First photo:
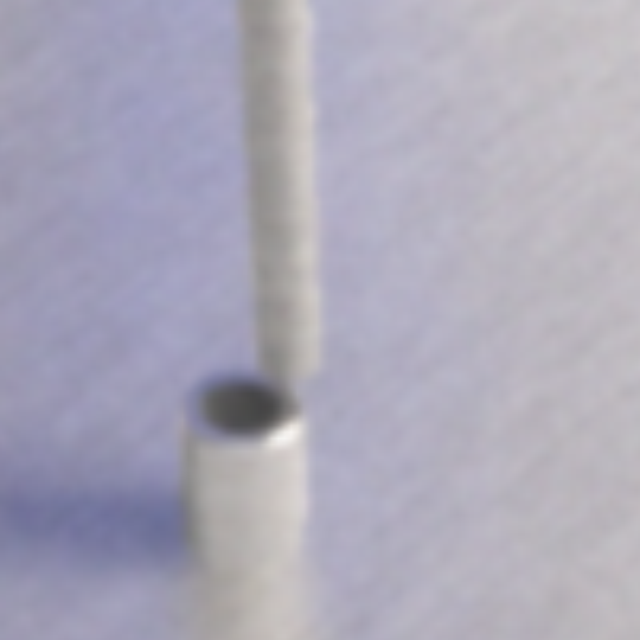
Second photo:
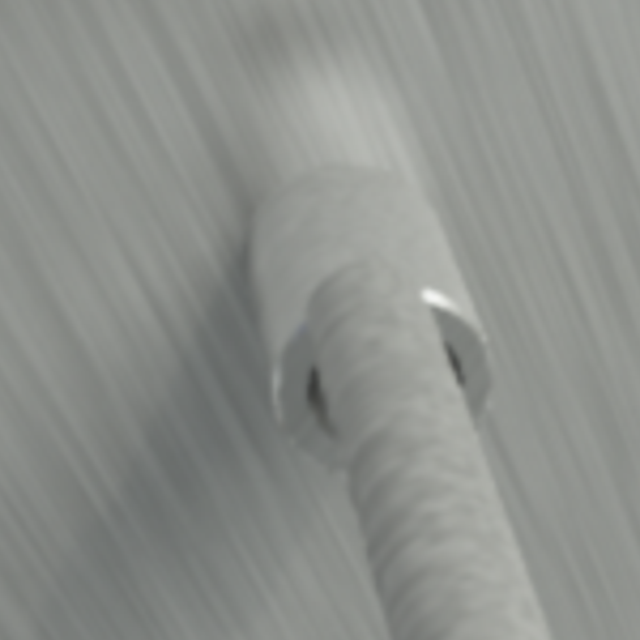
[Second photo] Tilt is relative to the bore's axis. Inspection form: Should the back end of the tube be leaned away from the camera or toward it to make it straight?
The back end should be leaned 3° toward the camera.
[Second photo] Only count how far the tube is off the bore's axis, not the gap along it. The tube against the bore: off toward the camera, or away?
toward the camera
